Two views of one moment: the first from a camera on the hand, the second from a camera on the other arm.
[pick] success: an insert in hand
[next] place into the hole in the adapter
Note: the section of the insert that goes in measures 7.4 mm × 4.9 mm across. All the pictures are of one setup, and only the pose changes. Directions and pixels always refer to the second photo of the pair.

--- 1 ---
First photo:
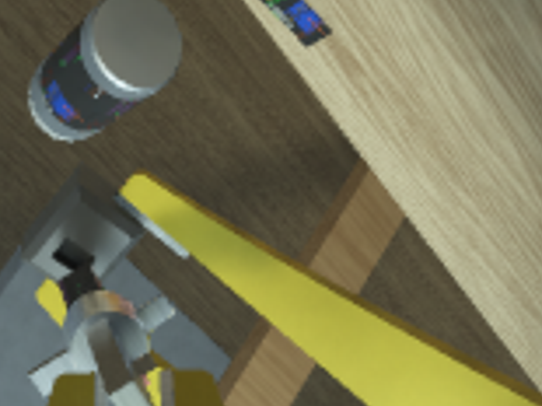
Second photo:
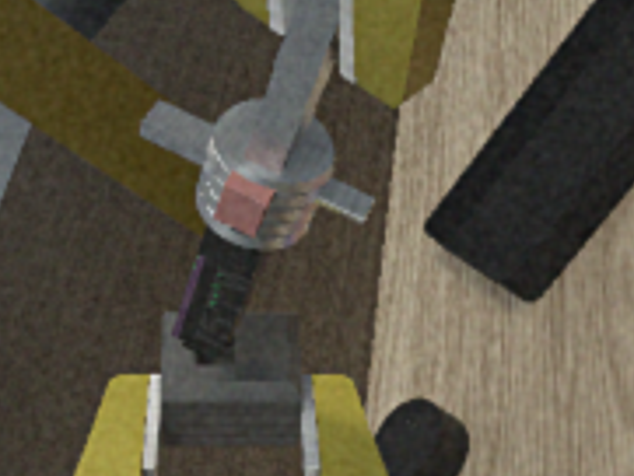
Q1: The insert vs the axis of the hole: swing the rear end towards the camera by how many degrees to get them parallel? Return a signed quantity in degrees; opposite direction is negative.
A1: -1
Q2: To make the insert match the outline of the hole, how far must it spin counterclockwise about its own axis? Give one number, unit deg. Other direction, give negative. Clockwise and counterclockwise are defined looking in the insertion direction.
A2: +22
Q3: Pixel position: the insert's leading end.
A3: (203, 339)
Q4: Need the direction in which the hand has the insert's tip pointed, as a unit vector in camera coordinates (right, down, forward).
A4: [-0.25, 0.55, 0.80]
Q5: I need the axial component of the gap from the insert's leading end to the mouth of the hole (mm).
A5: 7.2

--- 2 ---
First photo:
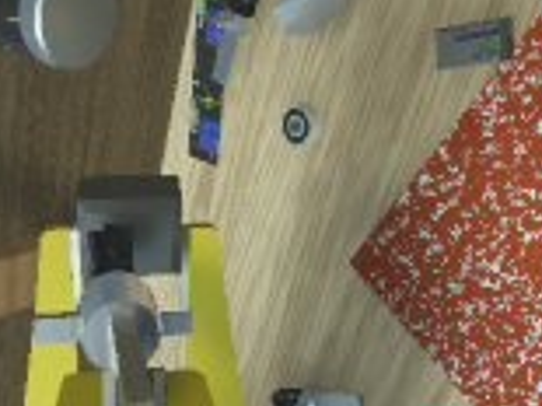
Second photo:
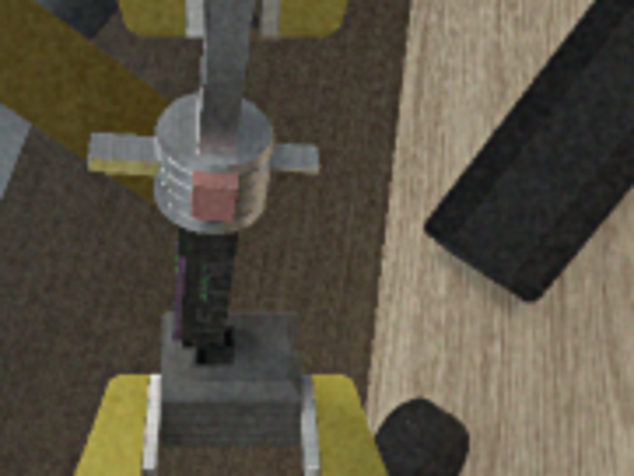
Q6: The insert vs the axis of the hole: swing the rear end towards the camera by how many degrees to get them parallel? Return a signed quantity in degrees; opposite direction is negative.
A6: +1
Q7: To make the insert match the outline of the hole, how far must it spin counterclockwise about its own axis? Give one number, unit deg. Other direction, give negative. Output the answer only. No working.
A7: 0
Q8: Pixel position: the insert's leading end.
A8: (196, 333)
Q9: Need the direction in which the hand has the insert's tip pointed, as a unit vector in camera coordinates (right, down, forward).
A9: [-0.10, 0.60, 0.79]
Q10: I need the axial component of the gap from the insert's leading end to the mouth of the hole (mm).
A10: 3.1

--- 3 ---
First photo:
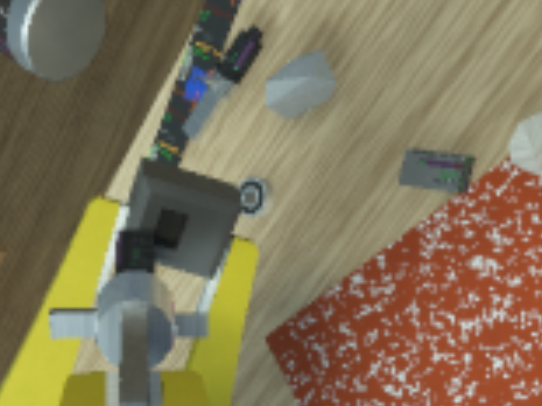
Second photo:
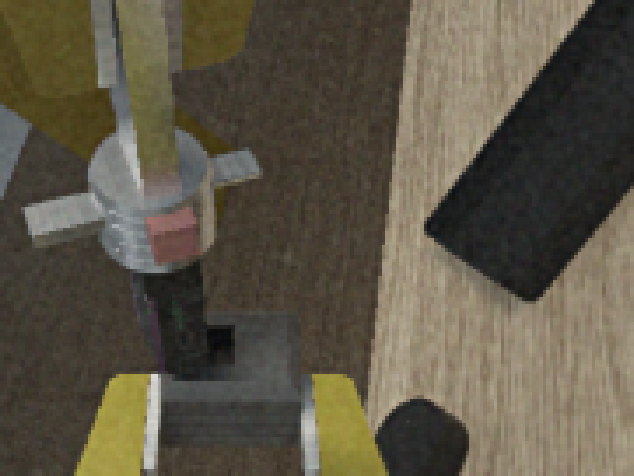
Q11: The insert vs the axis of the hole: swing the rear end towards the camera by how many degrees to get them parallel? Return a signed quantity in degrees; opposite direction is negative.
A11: -2
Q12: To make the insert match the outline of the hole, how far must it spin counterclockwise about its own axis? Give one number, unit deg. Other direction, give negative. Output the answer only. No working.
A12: -19
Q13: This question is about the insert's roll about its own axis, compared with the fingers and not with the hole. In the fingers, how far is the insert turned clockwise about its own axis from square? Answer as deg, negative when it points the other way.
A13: 0
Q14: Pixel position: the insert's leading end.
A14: (174, 357)
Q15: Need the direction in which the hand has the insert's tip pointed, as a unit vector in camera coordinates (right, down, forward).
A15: [0.02, 0.55, 0.84]
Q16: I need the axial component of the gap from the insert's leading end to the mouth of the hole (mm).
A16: 3.0

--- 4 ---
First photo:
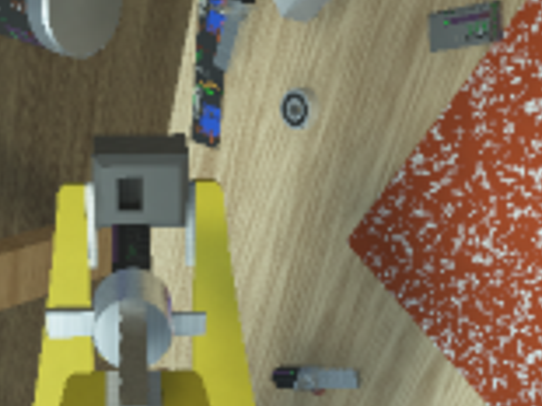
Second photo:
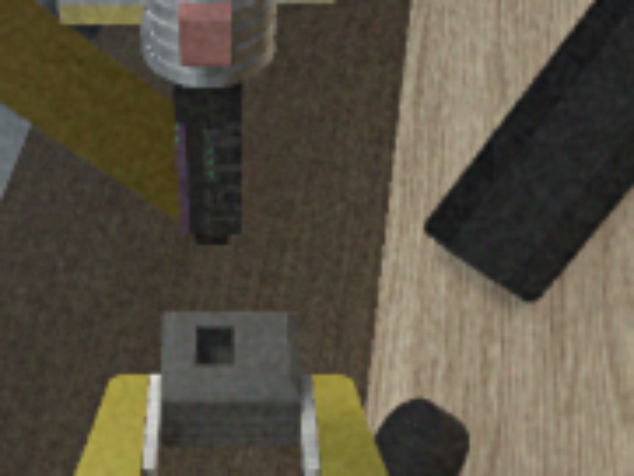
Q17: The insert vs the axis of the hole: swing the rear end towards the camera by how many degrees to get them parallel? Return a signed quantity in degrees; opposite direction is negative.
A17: 0
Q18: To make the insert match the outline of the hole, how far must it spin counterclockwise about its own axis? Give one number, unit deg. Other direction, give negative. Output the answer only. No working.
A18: 0
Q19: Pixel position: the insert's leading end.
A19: (212, 229)
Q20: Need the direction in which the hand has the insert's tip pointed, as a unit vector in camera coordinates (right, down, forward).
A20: [0.00, 0.58, 0.81]
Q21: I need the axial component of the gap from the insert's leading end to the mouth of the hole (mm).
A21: 26.1

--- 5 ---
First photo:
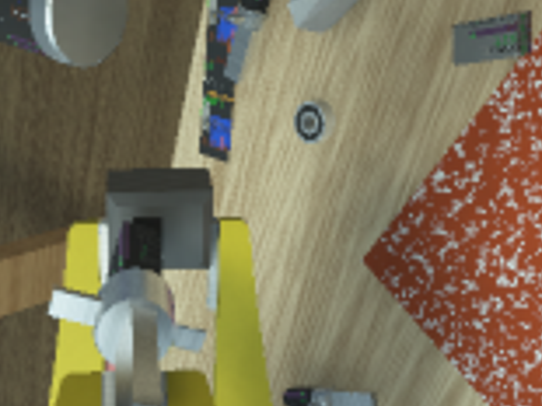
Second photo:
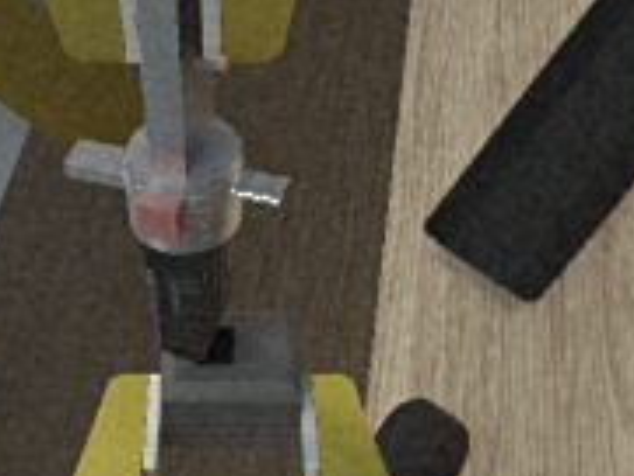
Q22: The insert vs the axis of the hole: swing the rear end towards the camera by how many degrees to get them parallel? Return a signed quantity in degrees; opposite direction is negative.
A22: 0
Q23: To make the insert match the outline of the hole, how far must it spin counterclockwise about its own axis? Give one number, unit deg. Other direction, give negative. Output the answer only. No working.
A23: +17
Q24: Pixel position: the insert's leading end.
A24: (193, 345)
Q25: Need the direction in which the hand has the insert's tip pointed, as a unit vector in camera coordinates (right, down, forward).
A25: [0.00, 0.58, 0.81]
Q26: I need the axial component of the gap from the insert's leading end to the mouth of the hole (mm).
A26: 1.0

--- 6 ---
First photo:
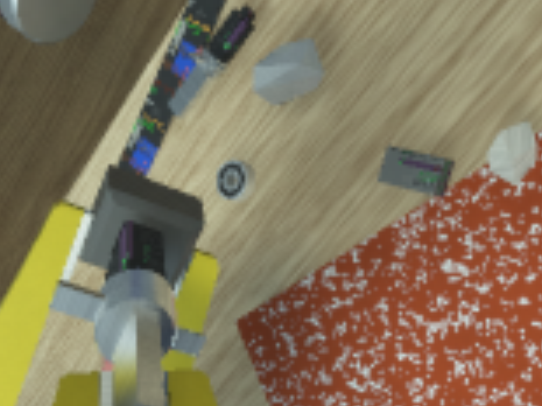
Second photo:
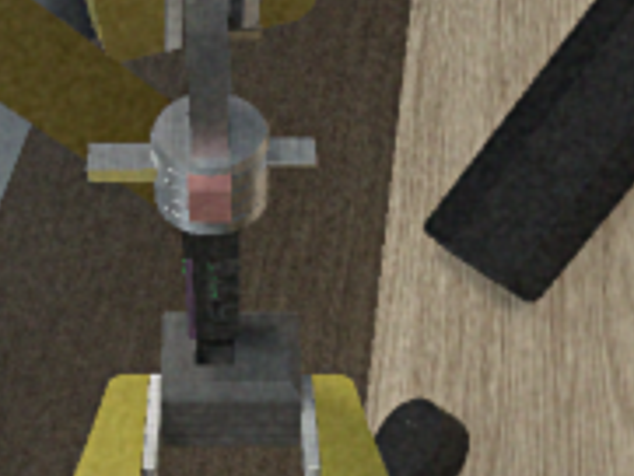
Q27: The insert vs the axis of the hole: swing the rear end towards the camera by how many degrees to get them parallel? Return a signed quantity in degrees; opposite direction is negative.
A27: 0
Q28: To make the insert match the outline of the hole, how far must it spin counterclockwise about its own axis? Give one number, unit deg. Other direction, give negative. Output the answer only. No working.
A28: 0
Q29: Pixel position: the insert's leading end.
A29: (214, 329)
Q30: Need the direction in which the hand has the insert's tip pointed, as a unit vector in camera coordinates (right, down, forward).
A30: [0.00, 0.58, 0.81]
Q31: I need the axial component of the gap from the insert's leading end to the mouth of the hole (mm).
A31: 2.4
